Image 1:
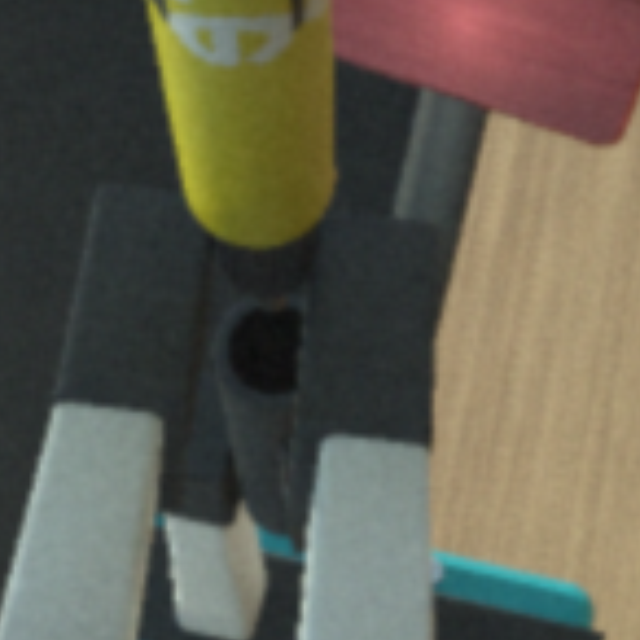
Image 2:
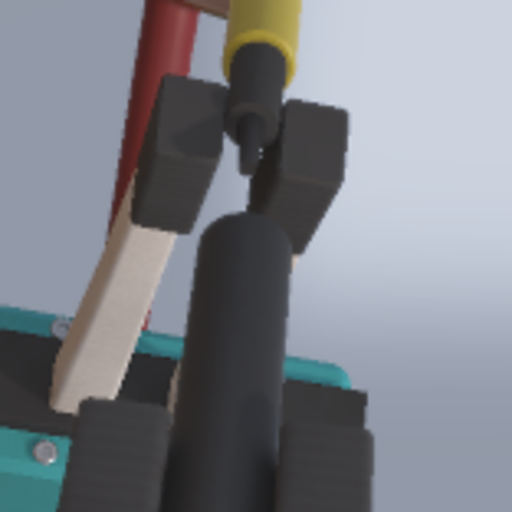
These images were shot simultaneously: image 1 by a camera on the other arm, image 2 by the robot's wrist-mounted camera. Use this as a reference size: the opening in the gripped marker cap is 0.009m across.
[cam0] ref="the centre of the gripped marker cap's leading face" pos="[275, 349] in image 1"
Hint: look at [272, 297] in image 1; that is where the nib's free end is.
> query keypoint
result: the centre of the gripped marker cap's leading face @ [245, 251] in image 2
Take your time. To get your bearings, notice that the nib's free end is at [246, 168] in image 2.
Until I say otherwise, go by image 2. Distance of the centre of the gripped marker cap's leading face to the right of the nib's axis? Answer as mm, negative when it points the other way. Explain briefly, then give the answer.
Leading end at [245, 251], nib at [246, 168]
Gap along the axis ≈ 21.8 mm
Pushed straight on, it lands at [255, 155]
Its miss has a component of 7.3 px right
Scale that way ≈ 7.58 px/mm
Offset = 7.3 / 7.58 = 1.0 mm
So: 1.0
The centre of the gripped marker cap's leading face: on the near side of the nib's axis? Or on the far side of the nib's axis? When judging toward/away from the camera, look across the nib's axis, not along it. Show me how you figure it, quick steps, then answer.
Leading end at [245, 251], nib at [246, 168]
Gap along the axis ≈ 21.8 mm
Pushed straight on, it lands at [255, 155]
Its miss has a component of 13.9 px to the near side
Scale that way ≈ 6.71 px/mm
Offset = 13.9 / 6.71 = 2.1 mm
So: Near side
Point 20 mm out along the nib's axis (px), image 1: [279, 366]
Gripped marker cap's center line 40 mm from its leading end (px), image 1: [286, 455]
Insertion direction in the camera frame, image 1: [-0.01, -0.24, -0.97]
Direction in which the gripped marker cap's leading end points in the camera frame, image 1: [-0.01, -0.24, -0.97]
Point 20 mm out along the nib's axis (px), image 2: [236, 256]
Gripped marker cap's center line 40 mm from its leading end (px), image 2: [220, 471]
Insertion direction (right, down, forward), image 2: [0.07, -0.72, 0.69]
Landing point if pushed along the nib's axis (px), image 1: [266, 272]
